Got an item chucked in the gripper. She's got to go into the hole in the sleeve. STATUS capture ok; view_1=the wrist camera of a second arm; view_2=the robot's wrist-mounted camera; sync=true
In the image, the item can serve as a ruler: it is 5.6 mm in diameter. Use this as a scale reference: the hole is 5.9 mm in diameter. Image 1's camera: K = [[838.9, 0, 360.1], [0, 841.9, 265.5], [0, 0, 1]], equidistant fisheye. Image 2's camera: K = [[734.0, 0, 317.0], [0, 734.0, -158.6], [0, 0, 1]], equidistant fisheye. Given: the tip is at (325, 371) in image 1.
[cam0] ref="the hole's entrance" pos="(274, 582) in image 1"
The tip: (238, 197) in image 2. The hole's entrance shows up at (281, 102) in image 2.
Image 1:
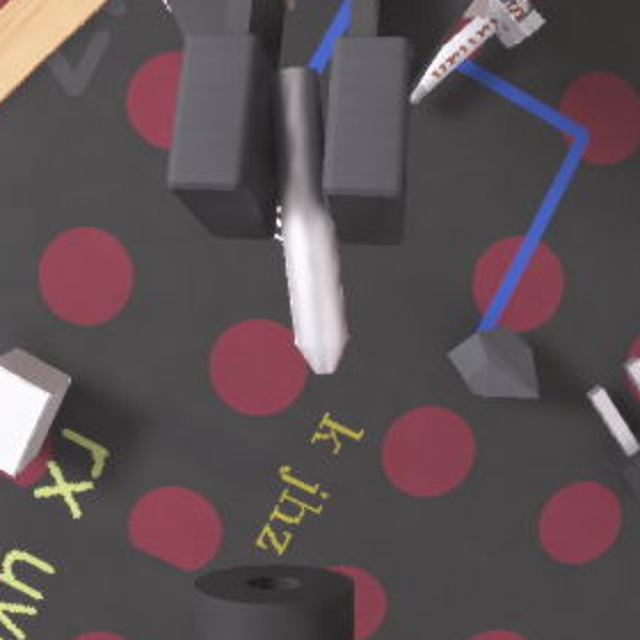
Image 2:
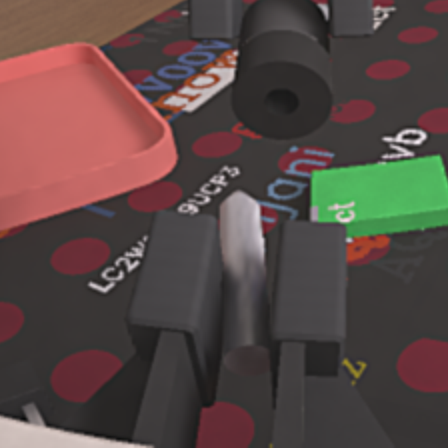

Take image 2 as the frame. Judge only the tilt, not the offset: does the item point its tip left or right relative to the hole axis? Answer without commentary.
Left

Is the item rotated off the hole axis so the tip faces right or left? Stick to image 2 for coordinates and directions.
Left

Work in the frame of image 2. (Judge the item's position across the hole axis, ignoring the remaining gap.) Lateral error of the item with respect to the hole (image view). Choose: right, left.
Left

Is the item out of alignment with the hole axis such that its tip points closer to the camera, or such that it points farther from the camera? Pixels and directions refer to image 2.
Farther

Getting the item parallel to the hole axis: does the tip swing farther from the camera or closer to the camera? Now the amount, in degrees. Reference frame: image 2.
Closer, 9°

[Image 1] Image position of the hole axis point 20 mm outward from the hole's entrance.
(273, 399)

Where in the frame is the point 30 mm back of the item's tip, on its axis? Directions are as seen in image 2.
(248, 349)

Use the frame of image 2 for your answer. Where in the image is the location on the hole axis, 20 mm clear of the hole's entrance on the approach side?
(278, 183)

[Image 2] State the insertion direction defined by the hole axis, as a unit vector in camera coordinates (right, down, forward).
[-0.01, -0.31, 0.95]

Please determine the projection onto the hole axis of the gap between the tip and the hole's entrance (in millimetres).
23.0 mm

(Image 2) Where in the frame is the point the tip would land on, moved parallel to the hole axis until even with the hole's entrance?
(248, 102)

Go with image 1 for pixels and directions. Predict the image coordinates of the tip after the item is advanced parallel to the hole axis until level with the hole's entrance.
(326, 584)
